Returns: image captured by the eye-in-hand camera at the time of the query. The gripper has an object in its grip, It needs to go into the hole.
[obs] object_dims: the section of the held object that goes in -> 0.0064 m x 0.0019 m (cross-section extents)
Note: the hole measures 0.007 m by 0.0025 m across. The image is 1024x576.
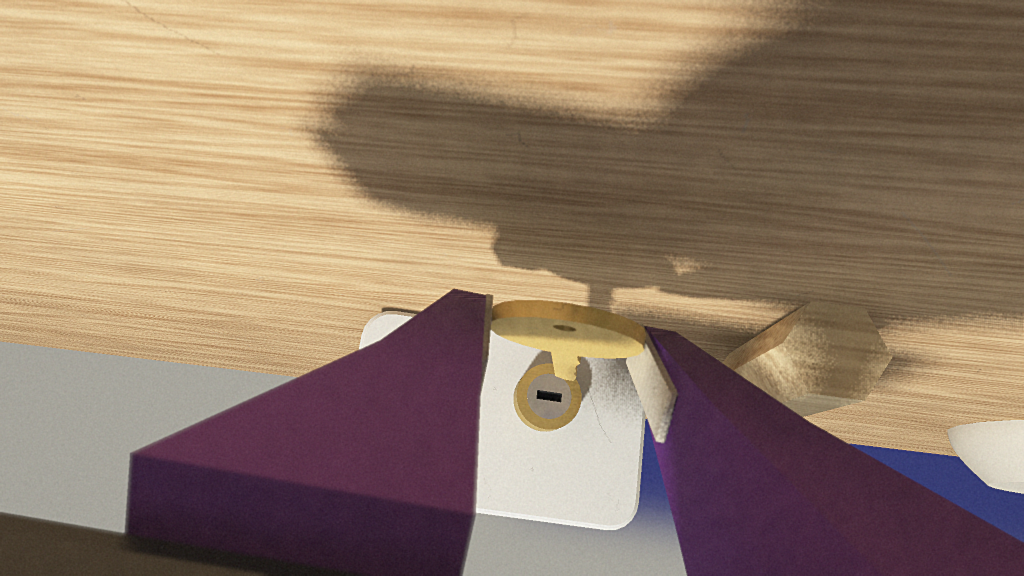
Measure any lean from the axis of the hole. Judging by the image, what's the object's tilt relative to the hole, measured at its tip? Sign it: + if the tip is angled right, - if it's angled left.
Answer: 11°
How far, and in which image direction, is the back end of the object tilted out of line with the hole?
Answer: 11° to the left
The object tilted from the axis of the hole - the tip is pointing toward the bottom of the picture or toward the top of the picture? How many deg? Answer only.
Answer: 2° down
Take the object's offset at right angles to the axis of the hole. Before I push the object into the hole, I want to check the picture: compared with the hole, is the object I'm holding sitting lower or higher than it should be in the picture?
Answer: higher
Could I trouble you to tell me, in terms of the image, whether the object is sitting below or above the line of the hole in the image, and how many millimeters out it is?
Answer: Above, 1.2 mm
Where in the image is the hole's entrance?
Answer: (549, 396)
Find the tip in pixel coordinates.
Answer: (569, 376)
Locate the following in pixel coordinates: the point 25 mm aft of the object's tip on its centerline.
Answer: (568, 355)
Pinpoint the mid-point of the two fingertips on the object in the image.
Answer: (560, 328)
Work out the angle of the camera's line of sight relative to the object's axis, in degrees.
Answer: 10
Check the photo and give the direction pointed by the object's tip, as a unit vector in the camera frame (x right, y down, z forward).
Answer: [0.08, 0.30, 0.95]
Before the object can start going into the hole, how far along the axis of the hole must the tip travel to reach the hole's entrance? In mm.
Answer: Unclear from nearly end-on: roughly 16 to 38 mm. A side view would help.
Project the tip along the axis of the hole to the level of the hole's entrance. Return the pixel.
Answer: (549, 391)
